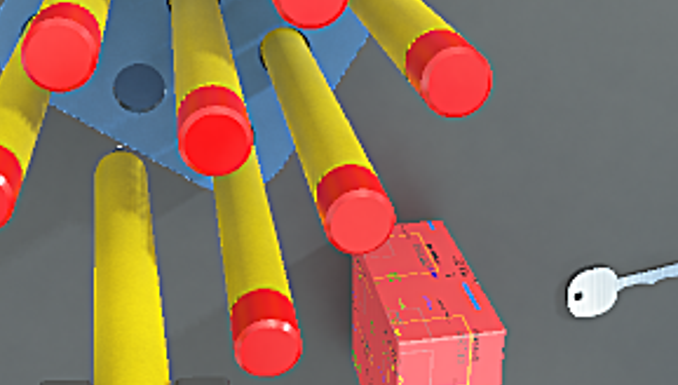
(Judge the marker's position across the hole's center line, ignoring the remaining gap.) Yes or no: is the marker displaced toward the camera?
No

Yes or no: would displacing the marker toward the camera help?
Yes

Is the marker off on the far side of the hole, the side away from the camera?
Yes

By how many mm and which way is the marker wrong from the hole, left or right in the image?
4.2 mm left

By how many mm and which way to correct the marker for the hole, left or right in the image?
4.2 mm right

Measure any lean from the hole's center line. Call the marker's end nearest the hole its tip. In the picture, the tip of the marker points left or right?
left

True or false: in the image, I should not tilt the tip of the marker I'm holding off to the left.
True

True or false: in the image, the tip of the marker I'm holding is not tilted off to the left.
False
